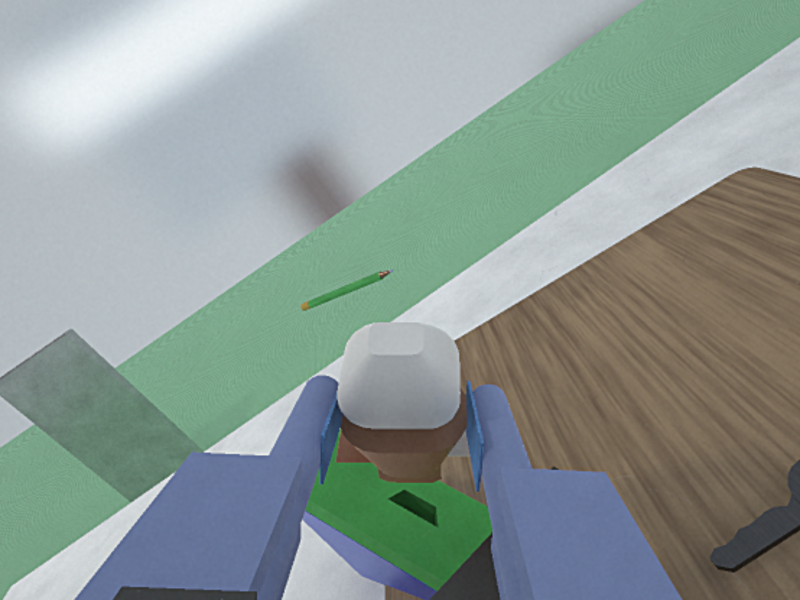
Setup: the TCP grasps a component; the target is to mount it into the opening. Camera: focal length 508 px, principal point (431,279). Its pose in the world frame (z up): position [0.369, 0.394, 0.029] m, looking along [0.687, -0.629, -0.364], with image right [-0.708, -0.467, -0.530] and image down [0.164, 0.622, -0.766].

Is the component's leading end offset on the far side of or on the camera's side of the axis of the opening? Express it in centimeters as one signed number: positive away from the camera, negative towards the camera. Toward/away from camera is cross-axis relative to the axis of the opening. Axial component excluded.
0.09

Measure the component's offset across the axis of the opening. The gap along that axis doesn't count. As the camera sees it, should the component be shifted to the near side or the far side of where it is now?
the near side

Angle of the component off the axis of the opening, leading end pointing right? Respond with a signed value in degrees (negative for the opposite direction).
3.3

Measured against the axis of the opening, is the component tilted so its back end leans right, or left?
left

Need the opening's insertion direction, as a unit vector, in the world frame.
[0.63, 0.00, -0.78]

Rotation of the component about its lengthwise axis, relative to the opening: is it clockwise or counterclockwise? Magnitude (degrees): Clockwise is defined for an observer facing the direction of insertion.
counterclockwise, 26.7 degrees

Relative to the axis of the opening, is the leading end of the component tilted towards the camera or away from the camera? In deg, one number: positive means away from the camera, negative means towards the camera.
-1.6

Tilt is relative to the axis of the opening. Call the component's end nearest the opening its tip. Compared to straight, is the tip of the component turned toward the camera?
Yes

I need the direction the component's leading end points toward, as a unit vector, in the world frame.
[0.58, 0.00, -0.81]

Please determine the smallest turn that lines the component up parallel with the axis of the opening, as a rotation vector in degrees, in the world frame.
[0, -4, 0]
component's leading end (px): (411,476)
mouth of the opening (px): (416,505)
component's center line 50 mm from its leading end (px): (402,392)
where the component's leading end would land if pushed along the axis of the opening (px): (411,502)
